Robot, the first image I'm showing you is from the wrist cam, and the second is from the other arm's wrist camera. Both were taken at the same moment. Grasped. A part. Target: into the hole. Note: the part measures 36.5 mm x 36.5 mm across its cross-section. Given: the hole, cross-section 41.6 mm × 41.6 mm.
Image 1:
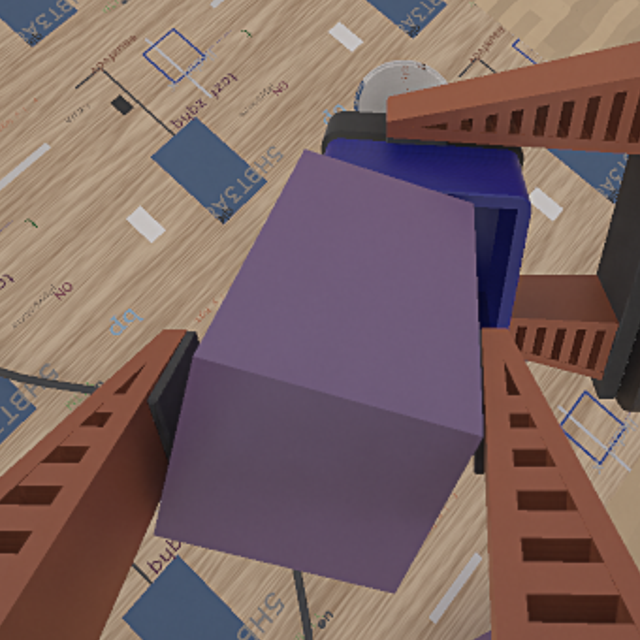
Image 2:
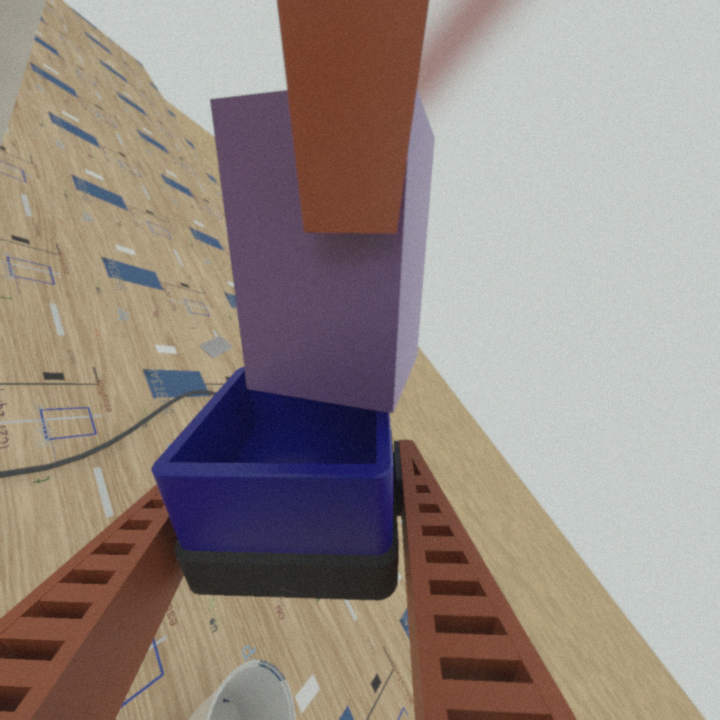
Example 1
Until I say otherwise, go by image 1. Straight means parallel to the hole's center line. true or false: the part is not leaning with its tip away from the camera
false
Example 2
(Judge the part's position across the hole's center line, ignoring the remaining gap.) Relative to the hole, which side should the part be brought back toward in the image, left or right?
Right
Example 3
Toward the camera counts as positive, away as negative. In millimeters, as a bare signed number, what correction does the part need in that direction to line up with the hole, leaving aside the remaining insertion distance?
-11
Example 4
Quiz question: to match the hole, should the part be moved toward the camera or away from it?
Away from it
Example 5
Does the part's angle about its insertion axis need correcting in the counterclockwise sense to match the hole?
Yes.
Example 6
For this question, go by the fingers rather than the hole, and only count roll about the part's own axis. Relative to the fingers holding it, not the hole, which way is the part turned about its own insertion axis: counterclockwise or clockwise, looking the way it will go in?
Clockwise
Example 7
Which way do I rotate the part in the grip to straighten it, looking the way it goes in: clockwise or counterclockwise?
counterclockwise
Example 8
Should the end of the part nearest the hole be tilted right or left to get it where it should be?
left
